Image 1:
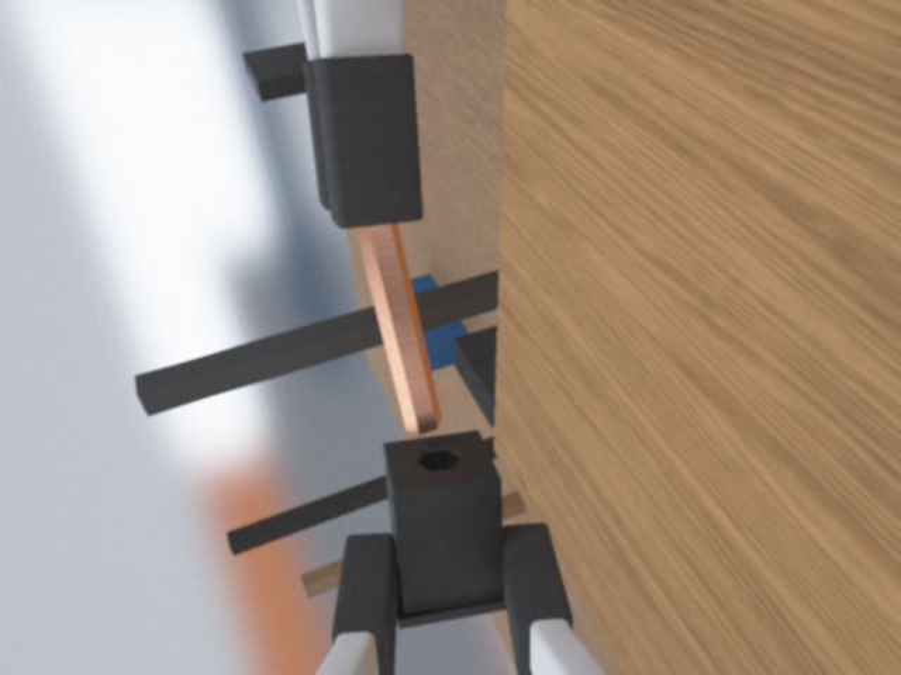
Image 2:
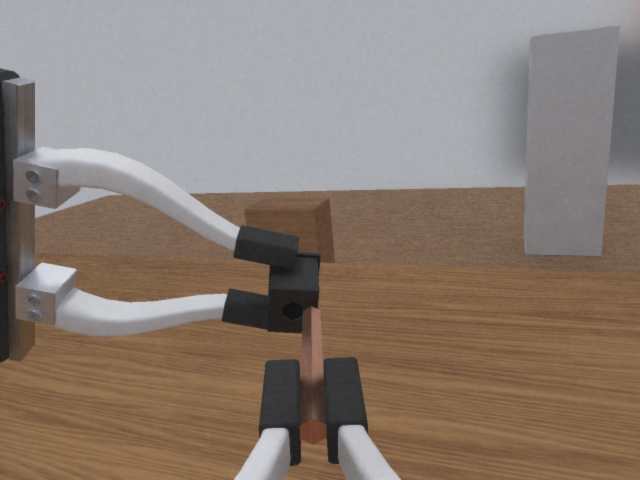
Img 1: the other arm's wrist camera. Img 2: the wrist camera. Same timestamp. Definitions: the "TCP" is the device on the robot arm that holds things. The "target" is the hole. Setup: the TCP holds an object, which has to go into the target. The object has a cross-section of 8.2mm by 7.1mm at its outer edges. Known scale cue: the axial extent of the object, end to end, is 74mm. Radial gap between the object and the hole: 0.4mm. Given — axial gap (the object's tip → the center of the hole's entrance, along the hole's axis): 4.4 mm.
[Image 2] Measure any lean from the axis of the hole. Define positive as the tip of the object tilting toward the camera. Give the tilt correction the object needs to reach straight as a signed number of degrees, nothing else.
9
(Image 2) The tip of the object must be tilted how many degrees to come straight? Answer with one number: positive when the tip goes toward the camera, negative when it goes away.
+9°
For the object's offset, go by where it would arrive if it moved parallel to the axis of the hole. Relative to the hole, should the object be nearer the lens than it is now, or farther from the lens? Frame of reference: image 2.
Farther
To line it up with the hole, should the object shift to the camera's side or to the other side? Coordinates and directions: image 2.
the other side
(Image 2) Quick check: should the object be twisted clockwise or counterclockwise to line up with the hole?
clockwise
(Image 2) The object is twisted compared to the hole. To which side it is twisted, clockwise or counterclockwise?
Counterclockwise
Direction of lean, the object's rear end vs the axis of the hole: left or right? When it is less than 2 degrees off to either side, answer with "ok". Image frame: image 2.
ok
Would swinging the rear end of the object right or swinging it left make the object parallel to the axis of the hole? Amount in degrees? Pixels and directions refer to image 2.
right, 1 degree
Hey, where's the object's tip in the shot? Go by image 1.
[424, 424]
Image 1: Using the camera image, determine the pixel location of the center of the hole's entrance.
[439, 458]
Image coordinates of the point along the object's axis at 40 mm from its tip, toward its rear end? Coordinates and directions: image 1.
[383, 252]
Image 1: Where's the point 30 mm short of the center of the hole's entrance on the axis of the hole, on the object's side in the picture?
[430, 326]
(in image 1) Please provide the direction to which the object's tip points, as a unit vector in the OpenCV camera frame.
[0.19, 0.89, 0.41]
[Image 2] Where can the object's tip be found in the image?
[311, 315]
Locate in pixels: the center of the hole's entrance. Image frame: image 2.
[292, 311]
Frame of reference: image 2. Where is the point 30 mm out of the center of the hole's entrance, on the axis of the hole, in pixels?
[291, 356]
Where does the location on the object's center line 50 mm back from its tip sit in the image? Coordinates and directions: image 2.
[312, 382]
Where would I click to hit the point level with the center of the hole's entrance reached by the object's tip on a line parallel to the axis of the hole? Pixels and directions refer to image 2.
[311, 309]
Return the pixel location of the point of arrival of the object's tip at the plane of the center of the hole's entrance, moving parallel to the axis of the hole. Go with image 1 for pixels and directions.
[425, 442]
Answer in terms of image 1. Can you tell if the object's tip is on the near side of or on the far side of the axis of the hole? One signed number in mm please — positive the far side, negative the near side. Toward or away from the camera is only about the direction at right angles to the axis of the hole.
7
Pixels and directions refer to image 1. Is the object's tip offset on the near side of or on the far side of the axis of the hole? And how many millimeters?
far side, 7 mm
